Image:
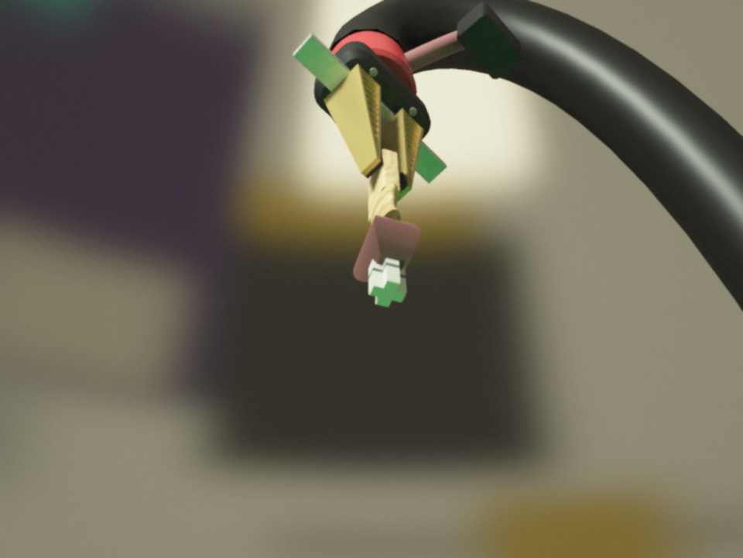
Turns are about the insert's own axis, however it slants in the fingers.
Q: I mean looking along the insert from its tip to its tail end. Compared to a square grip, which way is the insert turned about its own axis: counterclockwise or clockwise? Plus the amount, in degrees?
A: 26.7° counterclockwise
